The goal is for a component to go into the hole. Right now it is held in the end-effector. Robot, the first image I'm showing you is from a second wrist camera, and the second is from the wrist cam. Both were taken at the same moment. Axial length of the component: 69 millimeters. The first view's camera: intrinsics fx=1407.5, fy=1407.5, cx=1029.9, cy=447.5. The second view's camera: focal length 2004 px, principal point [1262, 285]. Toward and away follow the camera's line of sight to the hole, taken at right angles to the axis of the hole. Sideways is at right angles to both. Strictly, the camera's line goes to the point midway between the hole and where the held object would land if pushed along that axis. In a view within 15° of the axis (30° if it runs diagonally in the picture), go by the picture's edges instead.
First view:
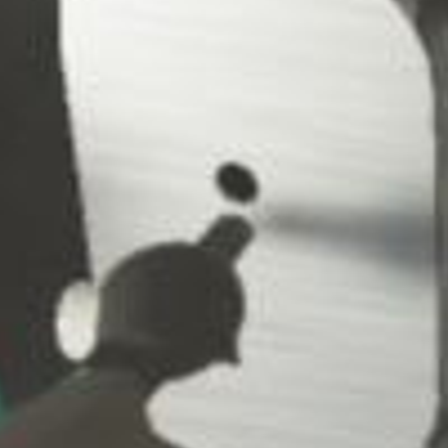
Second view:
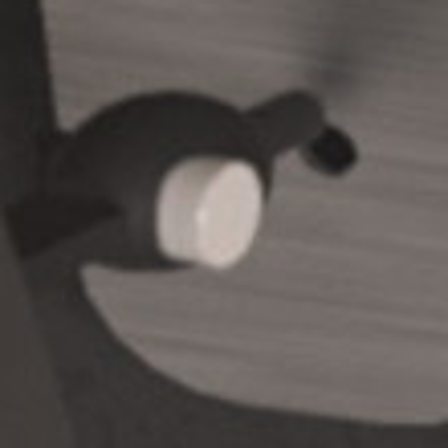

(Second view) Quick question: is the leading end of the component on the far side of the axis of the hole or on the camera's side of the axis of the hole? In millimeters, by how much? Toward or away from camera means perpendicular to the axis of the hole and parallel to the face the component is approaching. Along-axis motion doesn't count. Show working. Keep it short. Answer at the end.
The second view: tip at [300, 114], hole at [326, 149]
The first view: tip at [234, 229], hole at [236, 183]
Let g be the gap along the axis, d the offset away from the second view's camera, and s the offset to the right in the second view
s ≈ -3.2 mm
In the second view it looks -0.9 mm out along the axis: 0.57 g + 0.82 d + 0.01 s = -0.9
In the first view it looks 3.1 mm out along the axis: 0.54 g - 0.81 d + 0.22 s = 3.1
Solving: g = 2.7 mm, d = -2.9 mm
So: 2.9 mm to the camera's side
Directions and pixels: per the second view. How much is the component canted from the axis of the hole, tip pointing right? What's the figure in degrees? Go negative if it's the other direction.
11
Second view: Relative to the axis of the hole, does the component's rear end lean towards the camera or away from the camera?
towards
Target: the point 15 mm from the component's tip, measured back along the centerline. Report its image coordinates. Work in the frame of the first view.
[181, 297]
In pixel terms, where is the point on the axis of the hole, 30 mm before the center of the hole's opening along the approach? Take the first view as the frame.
[67, 277]
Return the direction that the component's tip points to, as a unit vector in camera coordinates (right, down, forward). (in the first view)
[-0.11, -0.58, 0.81]
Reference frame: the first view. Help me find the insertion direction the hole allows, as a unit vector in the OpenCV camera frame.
[0.00, -0.45, 0.89]
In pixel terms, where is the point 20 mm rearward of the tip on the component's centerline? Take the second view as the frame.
[142, 191]
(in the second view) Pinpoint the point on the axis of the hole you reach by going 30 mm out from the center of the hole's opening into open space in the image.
[147, 340]
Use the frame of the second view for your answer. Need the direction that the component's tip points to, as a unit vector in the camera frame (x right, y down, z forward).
[0.10, -0.34, 0.93]
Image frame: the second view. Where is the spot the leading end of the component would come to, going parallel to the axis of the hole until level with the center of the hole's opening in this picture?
[314, 100]
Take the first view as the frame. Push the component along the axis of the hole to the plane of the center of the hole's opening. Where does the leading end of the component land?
[246, 221]
